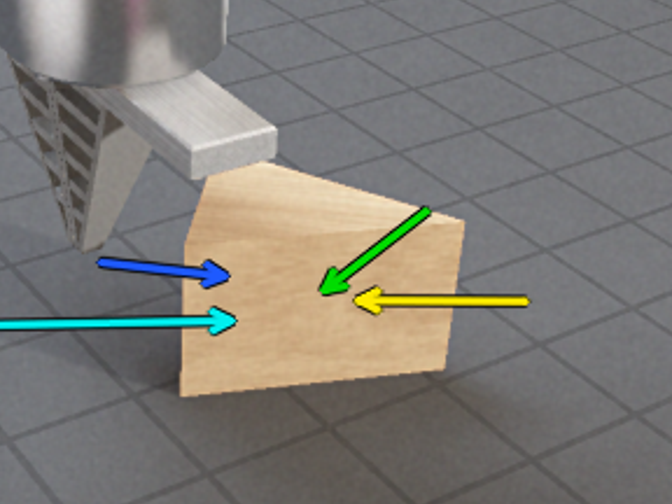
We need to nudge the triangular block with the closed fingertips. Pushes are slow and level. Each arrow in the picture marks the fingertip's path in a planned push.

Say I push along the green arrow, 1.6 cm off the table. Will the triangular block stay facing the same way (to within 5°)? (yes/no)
no
